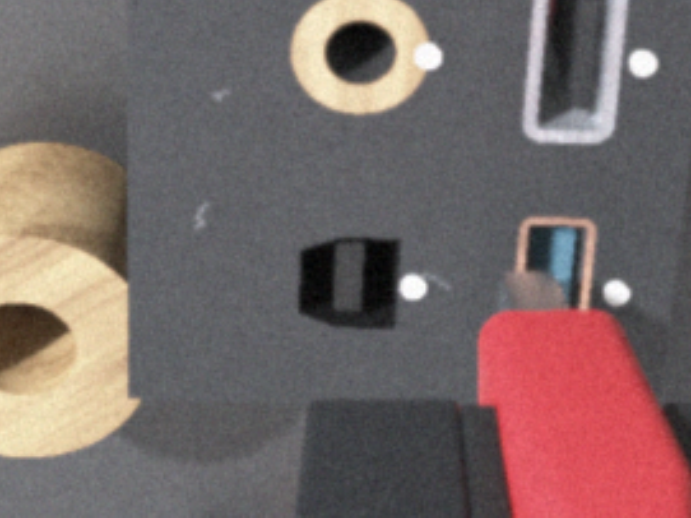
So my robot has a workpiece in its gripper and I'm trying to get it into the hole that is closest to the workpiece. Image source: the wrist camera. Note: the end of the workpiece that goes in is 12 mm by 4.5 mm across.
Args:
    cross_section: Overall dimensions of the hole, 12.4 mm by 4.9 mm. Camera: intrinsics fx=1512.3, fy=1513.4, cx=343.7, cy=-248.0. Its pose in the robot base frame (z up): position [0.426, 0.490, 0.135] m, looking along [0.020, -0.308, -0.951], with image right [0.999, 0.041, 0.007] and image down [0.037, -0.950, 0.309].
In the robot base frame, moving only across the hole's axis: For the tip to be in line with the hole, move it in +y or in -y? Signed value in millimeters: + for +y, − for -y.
2
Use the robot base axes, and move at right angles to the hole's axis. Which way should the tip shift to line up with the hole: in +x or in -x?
+x
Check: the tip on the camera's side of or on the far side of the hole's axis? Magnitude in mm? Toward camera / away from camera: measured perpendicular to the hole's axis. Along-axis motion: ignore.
Far side, 1 mm
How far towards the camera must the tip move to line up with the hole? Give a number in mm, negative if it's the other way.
1
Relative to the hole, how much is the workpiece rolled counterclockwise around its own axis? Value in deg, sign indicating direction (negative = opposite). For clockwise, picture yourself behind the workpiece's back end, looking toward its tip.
2
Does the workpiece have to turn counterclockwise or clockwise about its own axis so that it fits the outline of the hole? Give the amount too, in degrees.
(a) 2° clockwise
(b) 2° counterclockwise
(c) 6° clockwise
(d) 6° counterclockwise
a
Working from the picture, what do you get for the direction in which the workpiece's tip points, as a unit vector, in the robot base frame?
[-0.01, -0.26, -0.97]
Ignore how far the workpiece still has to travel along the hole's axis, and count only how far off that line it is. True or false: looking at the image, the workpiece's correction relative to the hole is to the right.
True
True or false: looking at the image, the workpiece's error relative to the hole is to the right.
False
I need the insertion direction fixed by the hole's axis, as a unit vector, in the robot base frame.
[0.00, 0.00, -1.00]
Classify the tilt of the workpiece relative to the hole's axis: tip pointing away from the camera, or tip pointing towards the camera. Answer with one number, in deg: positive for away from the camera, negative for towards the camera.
15
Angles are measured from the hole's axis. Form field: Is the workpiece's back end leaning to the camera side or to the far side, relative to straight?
The back end leans 15° to the camera side.
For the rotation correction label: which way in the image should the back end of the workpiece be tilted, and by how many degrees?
Left, 4°
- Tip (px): [526, 345]
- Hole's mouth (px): [552, 289]
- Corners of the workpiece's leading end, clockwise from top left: [498, 270], [555, 270], [554, 418], [497, 419]
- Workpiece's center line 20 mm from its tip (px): [569, 478]
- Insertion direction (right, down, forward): [-0.01, -0.31, 0.95]
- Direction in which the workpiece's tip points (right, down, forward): [-0.02, -0.05, 1.00]
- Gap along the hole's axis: 4 mm
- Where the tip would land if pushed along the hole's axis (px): [519, 307]
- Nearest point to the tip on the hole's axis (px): [559, 326]
